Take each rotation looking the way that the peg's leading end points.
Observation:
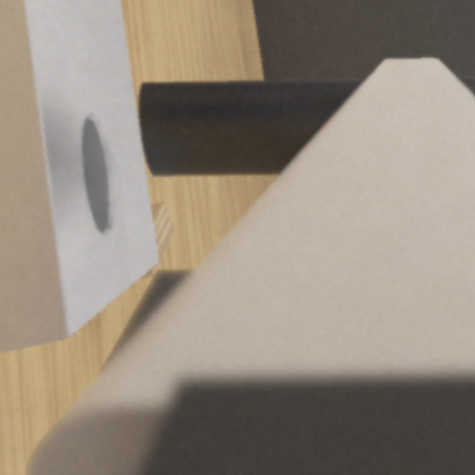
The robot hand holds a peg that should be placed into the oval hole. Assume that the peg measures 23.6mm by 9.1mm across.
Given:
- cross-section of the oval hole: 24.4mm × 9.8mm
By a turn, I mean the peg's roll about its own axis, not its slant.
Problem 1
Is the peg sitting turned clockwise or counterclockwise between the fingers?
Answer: counterclockwise
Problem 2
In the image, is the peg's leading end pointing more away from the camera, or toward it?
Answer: away
